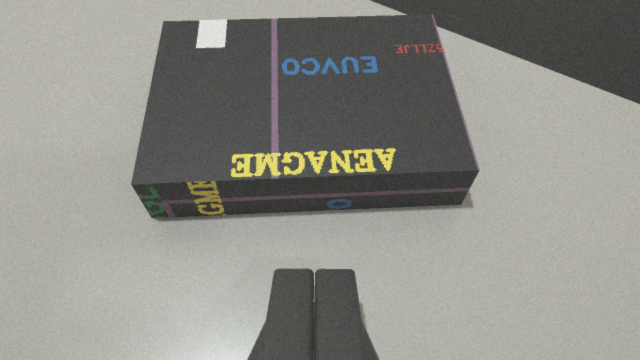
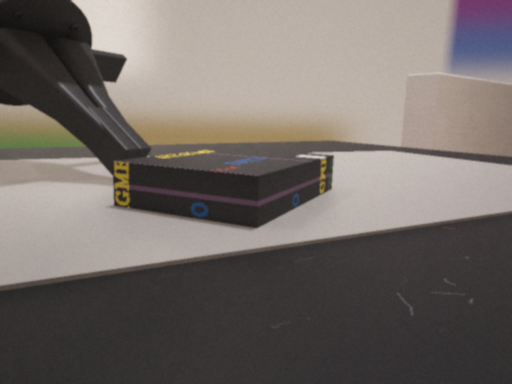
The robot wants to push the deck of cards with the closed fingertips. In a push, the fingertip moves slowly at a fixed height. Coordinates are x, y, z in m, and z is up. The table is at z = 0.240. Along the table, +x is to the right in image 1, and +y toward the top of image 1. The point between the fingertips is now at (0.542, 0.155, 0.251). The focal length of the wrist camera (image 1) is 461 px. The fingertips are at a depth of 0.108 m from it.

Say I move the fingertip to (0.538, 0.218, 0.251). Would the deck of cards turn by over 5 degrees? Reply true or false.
false

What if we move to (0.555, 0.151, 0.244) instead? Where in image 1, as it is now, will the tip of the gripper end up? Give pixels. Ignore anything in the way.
(366, 325)

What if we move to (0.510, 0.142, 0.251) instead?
(167, 354)

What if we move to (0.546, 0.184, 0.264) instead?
(331, 164)

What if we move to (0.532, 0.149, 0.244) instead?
(269, 335)
